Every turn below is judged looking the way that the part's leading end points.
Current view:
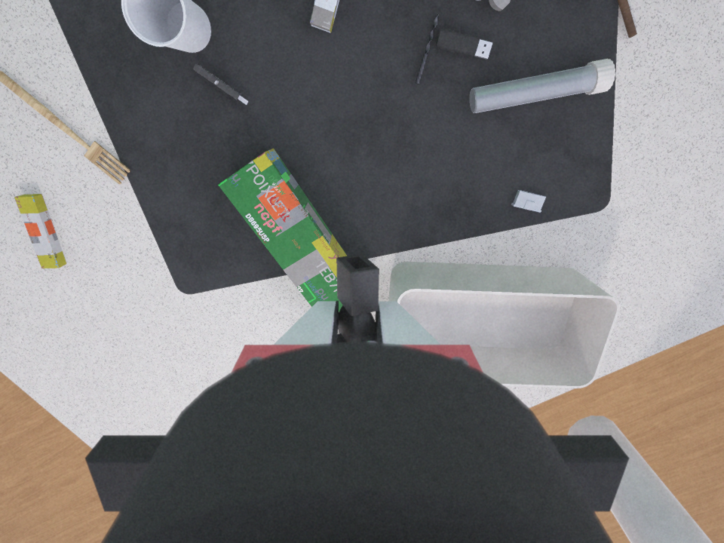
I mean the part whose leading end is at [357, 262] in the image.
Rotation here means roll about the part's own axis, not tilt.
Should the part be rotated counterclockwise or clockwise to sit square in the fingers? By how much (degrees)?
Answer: Counterclockwise, 21°
